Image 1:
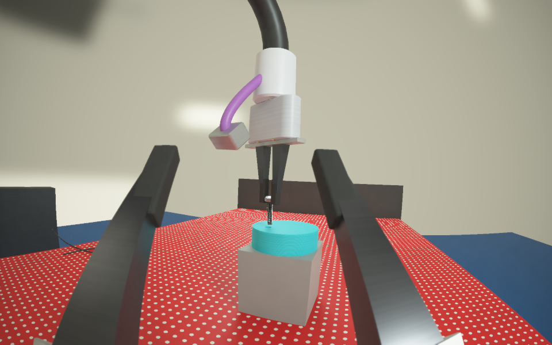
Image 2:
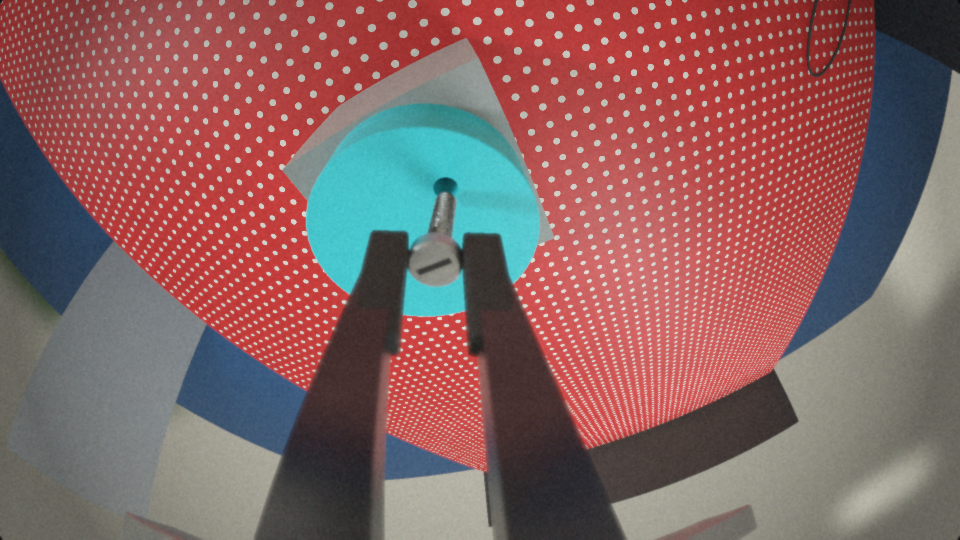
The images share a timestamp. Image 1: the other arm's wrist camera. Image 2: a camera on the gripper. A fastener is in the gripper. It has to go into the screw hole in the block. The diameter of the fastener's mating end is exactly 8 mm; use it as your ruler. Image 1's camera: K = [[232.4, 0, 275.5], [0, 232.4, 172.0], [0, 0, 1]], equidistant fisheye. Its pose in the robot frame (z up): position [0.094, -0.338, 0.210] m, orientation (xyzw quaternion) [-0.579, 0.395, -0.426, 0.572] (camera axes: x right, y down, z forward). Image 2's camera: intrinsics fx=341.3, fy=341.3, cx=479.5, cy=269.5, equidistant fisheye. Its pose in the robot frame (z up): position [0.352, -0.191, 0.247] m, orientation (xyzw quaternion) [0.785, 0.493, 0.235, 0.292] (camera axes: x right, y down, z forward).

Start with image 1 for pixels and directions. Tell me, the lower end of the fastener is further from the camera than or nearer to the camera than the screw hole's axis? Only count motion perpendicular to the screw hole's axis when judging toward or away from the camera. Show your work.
Image 1: tip at [269, 224], screw hole at [268, 227]
Image 2: tip at [446, 201], screw hole at [445, 188]
Let g be the gap along the axis, d the offset away from image 1's camera, and s the offset to the right in image 1
s ≈ 2.2 mm
In image 1 it looks 4.7 mm out along the axis: 0.98 g + 0.22 d = 4.7
In image 2 it looks 0.2 mm across the axis (right is positive): 0.74 d - 0.68 s = 0.2
Solving: g = 4.3 mm, d = 2.3 mm
=> further
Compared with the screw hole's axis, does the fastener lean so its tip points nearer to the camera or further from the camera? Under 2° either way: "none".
further
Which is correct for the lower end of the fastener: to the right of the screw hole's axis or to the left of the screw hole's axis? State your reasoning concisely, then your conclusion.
Tip at [269, 224], screw hole at [268, 227]
Gap along the axis ≈ 4.3 mm
Pushed straight in, it lands at [269, 226]
Its miss has a component of 1.5 px to the right
Scale that way ≈ 0.68 px/mm
Offset = 1.5 / 0.68 = 2.2 mm
=> right
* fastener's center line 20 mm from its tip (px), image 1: [269, 211]
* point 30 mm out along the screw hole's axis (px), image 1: [269, 207]
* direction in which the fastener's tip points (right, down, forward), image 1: [-0.01, 0.99, 0.13]
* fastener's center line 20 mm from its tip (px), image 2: [441, 227]
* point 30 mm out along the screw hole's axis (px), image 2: [445, 237]
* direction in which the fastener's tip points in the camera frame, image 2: [0.00, -0.60, 0.80]
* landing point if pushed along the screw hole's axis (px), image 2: [446, 195]
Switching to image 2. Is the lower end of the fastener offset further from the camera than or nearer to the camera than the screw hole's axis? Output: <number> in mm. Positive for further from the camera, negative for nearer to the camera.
3.2
